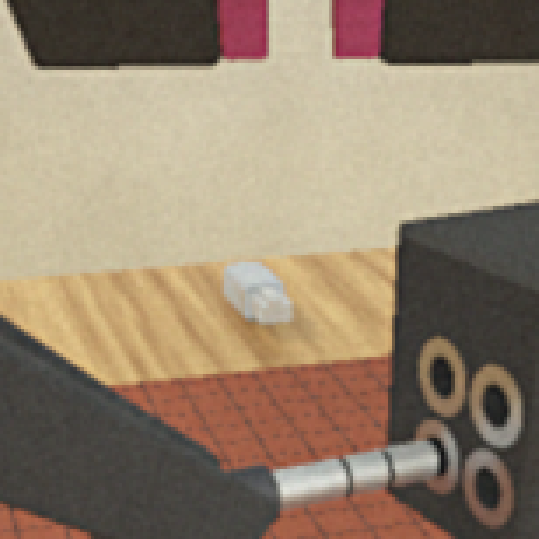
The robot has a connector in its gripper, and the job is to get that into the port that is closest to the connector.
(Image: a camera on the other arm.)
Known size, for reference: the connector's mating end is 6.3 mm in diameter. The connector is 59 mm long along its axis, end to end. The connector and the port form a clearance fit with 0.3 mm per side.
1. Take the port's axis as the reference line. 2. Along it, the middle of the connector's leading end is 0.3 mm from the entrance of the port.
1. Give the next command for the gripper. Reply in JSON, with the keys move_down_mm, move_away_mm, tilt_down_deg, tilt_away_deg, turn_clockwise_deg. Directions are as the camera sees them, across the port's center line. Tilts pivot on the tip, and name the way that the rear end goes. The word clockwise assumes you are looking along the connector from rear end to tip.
{"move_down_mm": -0.1, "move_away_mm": -0.8, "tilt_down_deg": 2, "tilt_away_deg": -4, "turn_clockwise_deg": 0}
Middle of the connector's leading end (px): (432, 458)
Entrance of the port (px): (436, 456)
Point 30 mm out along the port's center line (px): (278, 496)
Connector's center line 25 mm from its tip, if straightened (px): (302, 491)
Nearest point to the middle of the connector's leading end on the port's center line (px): (435, 456)
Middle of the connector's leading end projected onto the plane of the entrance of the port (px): (434, 457)
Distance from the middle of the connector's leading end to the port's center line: 1 mm
